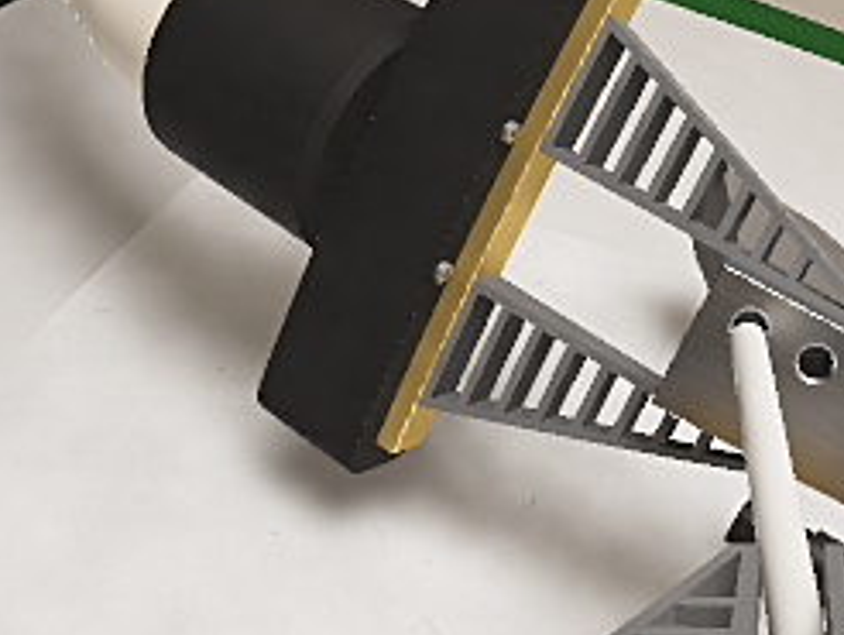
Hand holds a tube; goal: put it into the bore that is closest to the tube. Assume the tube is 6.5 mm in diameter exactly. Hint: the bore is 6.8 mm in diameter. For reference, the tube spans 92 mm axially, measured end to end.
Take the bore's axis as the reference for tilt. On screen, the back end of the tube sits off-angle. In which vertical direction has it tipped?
Down
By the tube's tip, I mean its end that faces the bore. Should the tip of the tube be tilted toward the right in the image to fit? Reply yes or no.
yes
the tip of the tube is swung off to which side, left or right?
left
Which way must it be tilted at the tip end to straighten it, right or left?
right
